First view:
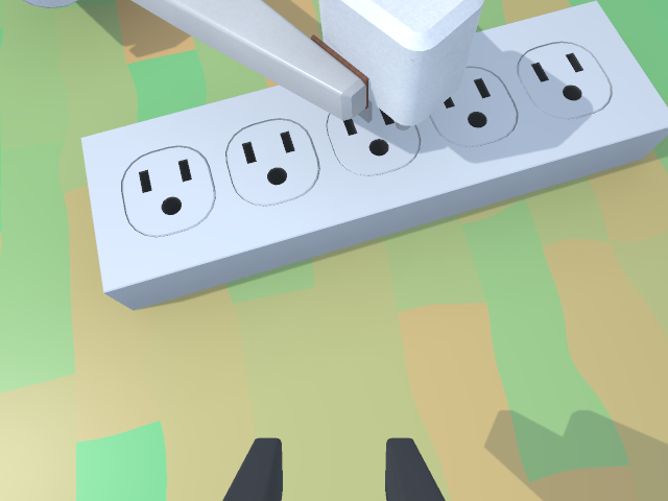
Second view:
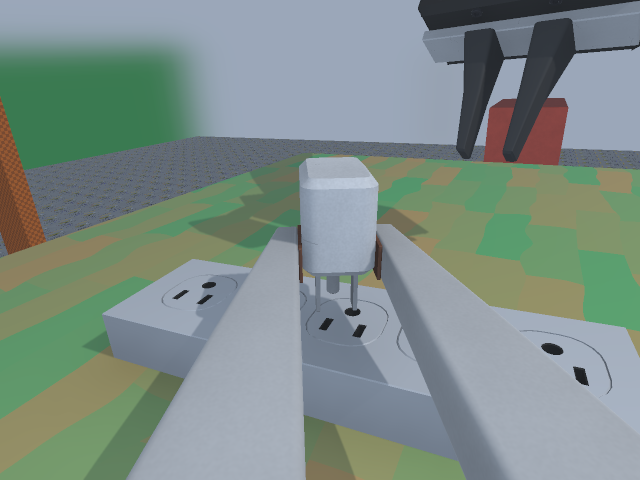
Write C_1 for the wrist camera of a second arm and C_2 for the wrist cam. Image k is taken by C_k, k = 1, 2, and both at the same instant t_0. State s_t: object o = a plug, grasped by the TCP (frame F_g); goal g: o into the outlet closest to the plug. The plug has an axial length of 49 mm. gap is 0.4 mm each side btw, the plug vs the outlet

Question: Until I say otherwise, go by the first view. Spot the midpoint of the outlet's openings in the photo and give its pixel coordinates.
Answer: (373, 132)
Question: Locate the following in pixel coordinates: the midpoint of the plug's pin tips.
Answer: (389, 113)
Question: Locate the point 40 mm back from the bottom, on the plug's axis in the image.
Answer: (396, 9)
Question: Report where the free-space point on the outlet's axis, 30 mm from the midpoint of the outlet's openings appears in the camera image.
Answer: (378, 67)
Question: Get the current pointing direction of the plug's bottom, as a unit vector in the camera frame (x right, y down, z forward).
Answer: [0.06, 0.34, 0.94]
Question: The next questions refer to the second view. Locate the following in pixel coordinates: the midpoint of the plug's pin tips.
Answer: (334, 299)
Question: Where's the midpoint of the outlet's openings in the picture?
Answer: (347, 319)
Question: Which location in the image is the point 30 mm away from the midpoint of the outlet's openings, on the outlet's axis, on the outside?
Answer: (345, 245)
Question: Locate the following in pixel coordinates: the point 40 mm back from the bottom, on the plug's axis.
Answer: (335, 194)
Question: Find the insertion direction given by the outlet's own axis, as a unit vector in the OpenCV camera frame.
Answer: [0.04, 0.93, 0.37]
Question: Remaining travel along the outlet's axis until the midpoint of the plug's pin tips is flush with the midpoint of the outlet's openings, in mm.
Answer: 7.8 mm
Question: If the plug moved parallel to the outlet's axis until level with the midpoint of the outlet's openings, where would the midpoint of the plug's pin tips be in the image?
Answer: (335, 317)
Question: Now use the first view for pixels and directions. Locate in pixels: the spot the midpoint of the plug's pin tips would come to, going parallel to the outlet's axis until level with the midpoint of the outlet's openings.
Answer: (387, 128)
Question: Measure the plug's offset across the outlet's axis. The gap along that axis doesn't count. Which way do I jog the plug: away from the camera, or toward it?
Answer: toward
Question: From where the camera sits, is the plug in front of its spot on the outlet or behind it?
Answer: behind
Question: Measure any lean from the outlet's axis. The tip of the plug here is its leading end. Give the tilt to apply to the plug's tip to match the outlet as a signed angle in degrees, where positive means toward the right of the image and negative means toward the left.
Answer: -2°
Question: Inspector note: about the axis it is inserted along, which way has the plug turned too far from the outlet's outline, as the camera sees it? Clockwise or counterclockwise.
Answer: counterclockwise
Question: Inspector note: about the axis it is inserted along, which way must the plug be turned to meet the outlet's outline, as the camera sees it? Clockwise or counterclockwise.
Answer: clockwise
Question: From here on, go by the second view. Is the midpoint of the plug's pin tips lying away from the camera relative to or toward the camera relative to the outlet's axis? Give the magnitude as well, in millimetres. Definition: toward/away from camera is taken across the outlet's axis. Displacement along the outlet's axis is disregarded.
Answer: Away, 1.7 mm
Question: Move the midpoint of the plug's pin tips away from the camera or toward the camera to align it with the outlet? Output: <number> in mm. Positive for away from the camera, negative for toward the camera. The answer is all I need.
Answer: -1.7
